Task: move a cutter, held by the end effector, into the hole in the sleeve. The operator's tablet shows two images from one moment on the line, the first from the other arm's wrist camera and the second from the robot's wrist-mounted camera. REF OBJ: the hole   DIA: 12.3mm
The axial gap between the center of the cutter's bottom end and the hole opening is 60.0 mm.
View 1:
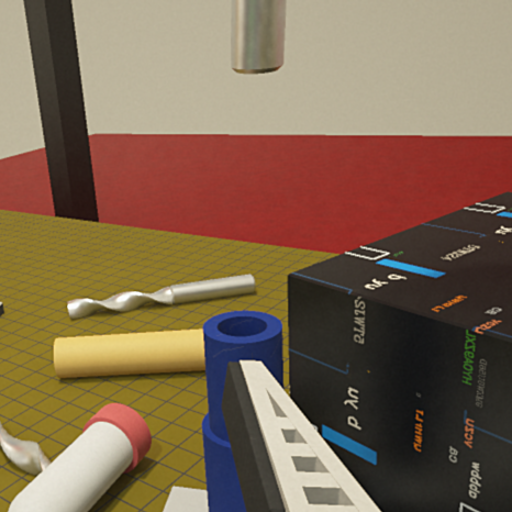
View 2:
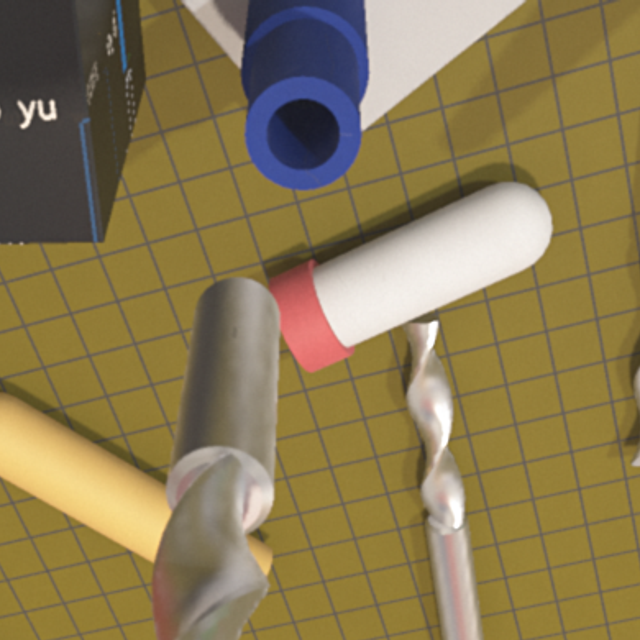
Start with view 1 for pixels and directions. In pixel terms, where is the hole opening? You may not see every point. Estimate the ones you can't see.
(242, 326)

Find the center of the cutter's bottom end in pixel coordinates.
(256, 70)

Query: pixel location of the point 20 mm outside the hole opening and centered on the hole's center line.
(238, 250)

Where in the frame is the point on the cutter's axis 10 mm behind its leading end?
(258, 22)

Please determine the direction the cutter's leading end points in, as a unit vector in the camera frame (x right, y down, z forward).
[0.08, 0.89, 0.45]

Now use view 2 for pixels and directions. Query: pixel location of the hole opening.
(303, 134)

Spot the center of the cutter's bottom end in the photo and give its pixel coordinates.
(237, 314)

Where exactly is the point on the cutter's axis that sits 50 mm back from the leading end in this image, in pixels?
(218, 501)

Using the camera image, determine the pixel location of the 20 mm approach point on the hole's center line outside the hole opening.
(301, 185)

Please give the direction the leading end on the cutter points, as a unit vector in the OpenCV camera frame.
[0.02, -0.56, 0.83]

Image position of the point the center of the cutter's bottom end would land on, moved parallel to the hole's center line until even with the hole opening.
(254, 138)

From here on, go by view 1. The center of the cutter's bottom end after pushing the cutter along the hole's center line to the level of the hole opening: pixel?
(264, 315)

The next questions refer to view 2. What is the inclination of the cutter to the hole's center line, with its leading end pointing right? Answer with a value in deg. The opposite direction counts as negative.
0

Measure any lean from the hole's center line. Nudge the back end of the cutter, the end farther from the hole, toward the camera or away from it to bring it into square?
Away from it

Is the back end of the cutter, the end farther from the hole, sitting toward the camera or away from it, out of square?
Toward the camera

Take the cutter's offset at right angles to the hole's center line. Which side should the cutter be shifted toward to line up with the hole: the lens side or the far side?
the lens side

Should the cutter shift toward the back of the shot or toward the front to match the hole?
Toward the front

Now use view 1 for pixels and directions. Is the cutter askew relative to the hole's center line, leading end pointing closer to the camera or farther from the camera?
Farther

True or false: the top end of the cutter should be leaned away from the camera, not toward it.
True

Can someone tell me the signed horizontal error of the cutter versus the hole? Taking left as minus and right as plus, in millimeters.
+5.7 mm
